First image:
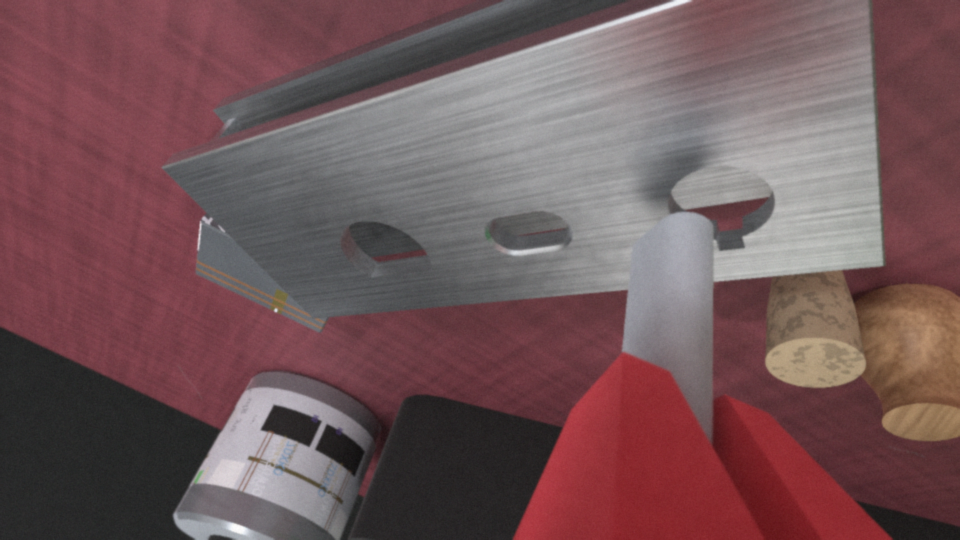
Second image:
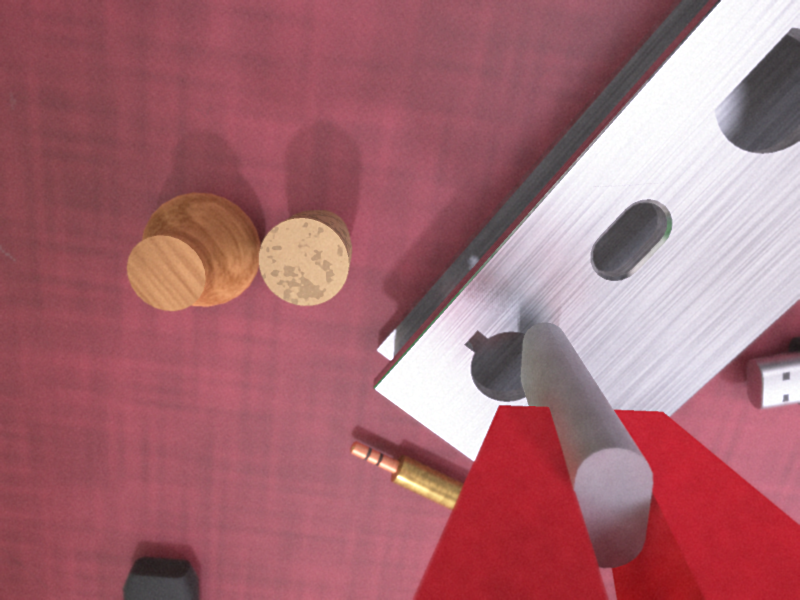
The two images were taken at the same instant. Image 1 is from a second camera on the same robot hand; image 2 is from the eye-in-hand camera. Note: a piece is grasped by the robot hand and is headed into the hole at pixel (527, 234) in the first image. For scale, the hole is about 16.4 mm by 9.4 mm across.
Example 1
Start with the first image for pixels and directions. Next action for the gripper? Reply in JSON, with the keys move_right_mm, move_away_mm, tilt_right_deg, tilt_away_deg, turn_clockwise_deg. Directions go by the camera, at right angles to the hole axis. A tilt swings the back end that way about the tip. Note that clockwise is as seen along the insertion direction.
{"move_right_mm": -24.4, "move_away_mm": 13.4, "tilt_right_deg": -3, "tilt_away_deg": -6, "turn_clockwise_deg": 39}
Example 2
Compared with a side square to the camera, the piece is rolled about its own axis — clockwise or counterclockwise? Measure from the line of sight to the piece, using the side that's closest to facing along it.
clockwise
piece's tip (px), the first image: (671, 240)
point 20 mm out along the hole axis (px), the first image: (502, 317)
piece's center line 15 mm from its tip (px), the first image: (666, 320)
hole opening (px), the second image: (630, 241)
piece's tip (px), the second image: (543, 359)
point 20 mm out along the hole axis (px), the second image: (678, 266)
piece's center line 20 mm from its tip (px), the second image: (562, 402)
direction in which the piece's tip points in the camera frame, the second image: [0.09, -0.25, 0.96]
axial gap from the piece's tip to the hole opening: 7.4 mm
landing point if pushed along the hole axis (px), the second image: (534, 345)
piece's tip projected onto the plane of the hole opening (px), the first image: (674, 208)
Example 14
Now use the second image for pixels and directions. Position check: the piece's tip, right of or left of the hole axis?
left
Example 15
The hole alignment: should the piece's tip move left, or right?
right
